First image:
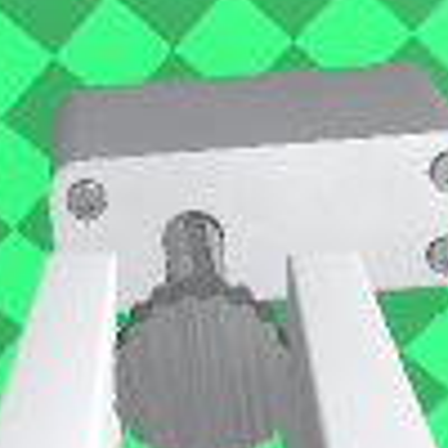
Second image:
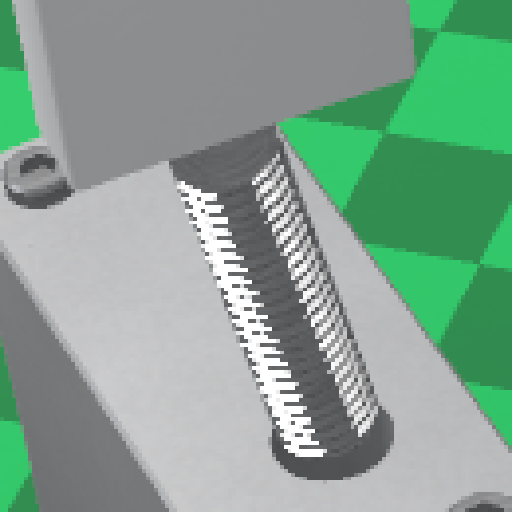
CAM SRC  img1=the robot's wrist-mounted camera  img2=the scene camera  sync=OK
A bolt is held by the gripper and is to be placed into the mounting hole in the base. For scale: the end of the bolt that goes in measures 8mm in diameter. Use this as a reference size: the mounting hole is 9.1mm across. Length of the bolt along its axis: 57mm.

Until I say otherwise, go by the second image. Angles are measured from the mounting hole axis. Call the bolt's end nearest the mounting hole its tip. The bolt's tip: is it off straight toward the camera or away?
Away, by 5°.
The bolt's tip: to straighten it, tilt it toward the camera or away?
Toward, by 5°.
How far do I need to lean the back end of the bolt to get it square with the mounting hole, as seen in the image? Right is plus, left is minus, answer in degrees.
8°
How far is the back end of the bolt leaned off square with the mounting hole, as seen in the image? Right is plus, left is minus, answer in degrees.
-8°
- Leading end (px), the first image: (194, 244)
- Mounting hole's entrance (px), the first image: (193, 240)
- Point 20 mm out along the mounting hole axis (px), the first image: (203, 299)
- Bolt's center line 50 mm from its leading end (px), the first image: (201, 360)
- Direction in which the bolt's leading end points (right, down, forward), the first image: [-0.01, -0.33, 0.94]
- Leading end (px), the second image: (328, 420)
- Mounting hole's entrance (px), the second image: (332, 437)
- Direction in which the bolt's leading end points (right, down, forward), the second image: [0.20, 0.57, 0.80]
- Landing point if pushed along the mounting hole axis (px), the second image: (331, 437)
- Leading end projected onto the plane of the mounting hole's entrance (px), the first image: (193, 239)
